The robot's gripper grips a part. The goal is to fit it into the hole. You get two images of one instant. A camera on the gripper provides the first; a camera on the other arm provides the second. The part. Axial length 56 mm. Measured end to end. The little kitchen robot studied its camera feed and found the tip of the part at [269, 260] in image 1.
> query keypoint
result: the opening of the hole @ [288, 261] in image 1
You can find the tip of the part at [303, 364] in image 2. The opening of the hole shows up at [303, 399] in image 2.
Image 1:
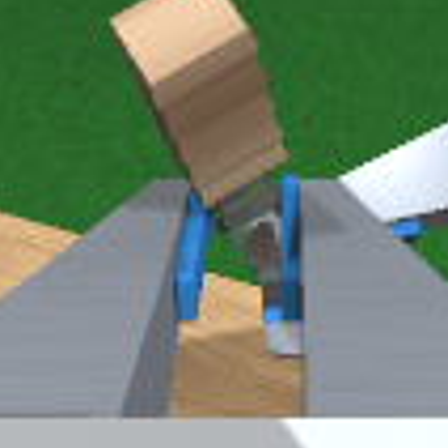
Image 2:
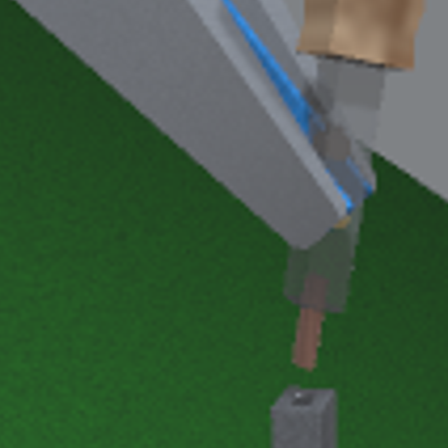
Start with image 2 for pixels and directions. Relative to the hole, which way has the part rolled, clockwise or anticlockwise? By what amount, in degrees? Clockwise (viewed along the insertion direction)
Can't tell exactly from this view: somewhere between 23° anticlockwise and 57° anticlockwise. A closer look or another angle would help.

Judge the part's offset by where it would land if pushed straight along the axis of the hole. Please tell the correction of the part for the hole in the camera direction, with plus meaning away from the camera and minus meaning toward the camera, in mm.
-2.8 mm

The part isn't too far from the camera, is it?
Yes, it is.

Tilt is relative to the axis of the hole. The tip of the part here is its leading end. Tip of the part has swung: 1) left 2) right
1

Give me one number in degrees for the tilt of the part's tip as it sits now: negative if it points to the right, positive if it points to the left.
+11°

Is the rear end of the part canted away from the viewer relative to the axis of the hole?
Yes

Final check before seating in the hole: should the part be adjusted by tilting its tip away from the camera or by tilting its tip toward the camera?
It should be adjusted by tilting its tip 6° away from the camera.

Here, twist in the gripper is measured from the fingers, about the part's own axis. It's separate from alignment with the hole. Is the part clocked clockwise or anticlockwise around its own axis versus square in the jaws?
Anticlockwise
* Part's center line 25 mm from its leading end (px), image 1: [237, 177]
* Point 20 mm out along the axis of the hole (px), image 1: [290, 224]
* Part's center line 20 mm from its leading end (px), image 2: [333, 177]
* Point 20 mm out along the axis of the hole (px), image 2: [297, 213]
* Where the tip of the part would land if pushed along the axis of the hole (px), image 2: [304, 391]
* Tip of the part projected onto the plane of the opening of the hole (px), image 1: [269, 265]
